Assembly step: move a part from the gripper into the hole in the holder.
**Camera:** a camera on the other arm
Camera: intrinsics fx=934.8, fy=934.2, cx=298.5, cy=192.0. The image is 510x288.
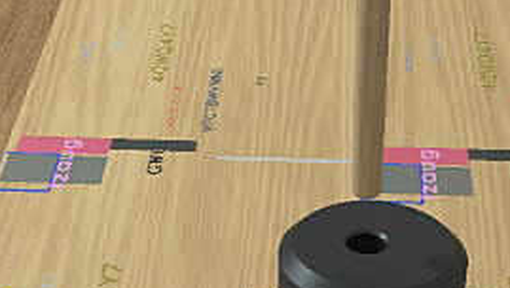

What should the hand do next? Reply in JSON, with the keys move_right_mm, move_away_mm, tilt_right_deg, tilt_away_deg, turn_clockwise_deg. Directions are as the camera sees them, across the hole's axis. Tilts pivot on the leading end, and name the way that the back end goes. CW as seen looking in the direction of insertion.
{"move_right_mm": 0.4, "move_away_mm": 1.3, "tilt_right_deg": 1, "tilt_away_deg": 0, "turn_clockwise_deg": 0}
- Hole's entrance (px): (366, 241)
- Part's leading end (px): (366, 194)
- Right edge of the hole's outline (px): (386, 242)
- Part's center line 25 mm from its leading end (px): (372, 9)
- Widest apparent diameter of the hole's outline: 40 px
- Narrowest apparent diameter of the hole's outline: 22 px
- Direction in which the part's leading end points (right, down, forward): [0.00, 0.87, 0.49]
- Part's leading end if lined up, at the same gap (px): (369, 189)
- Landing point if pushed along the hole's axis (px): (363, 246)
